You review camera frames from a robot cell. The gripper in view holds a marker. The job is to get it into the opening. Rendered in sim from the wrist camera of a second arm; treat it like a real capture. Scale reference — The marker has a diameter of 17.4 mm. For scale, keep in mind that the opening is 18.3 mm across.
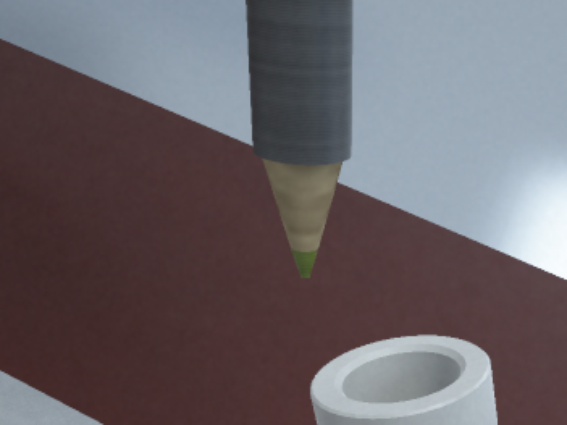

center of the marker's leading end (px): (305, 276)
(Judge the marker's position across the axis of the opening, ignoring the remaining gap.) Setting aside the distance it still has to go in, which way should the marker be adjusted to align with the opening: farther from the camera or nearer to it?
Nearer
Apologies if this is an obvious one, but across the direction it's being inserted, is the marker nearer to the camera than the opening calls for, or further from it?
further
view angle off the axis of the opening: 65.0°
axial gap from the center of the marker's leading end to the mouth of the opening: 3 mm
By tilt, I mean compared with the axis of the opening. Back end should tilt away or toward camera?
away
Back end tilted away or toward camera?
toward
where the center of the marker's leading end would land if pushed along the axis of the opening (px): (308, 293)
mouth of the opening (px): (400, 371)
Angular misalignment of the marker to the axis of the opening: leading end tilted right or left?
left
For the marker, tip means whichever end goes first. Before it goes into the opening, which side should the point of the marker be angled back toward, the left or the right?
It should be angled back toward the right.
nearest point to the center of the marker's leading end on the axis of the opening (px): (396, 351)
